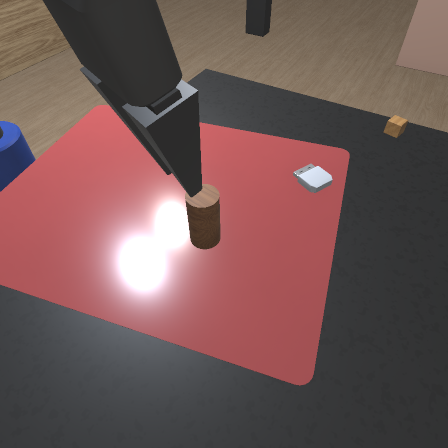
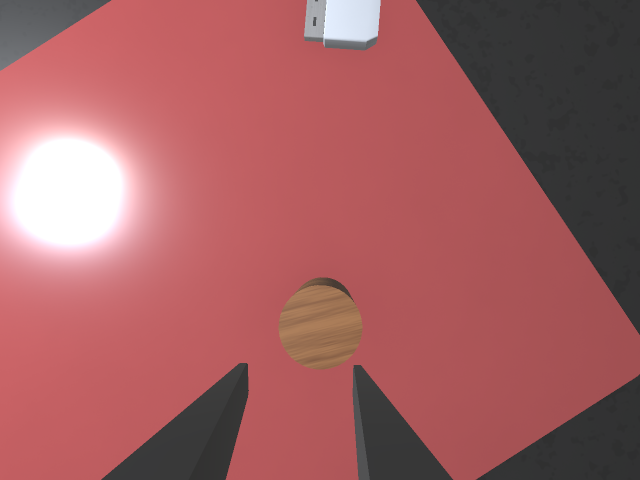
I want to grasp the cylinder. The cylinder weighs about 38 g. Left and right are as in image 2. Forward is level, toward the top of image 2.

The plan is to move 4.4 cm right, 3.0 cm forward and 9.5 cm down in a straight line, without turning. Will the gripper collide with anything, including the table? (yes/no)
yes
